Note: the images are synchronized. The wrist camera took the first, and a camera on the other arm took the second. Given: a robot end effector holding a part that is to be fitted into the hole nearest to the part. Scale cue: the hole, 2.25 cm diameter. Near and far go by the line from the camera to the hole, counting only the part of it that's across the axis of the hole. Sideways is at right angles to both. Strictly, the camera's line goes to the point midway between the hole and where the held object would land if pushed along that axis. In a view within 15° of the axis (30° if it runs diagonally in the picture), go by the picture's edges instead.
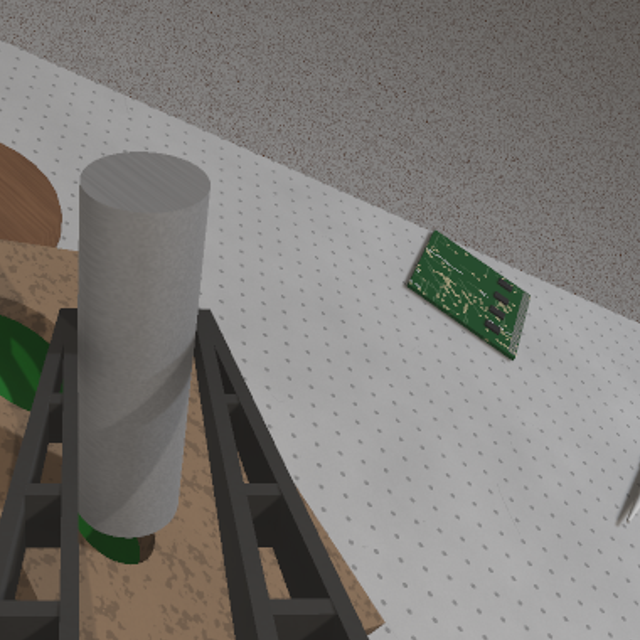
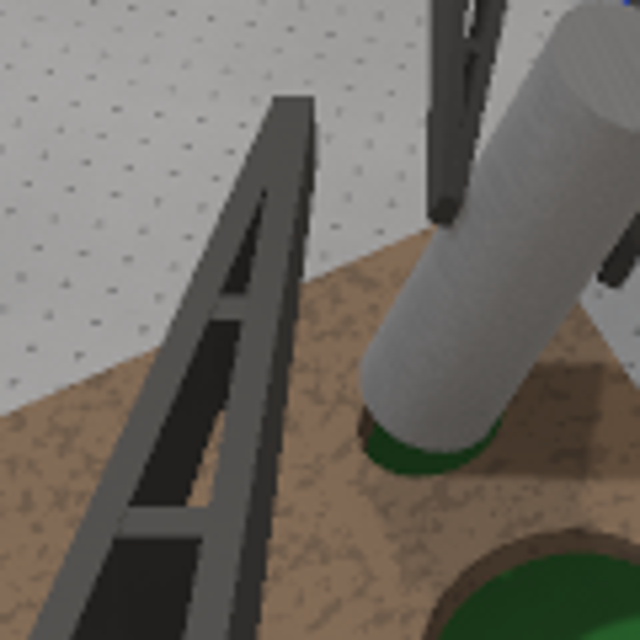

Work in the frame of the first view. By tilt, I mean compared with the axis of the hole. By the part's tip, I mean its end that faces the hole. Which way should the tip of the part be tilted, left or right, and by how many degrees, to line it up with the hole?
Left, 27 degrees
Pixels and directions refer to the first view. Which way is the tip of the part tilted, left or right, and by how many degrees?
Right, 27 degrees
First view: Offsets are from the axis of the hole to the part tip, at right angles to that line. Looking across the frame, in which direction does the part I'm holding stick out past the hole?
To the left.
